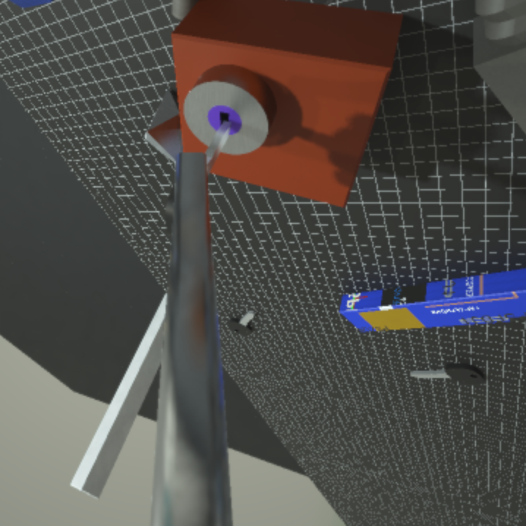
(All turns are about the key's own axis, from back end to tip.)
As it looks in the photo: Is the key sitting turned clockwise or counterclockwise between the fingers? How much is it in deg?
0 degrees
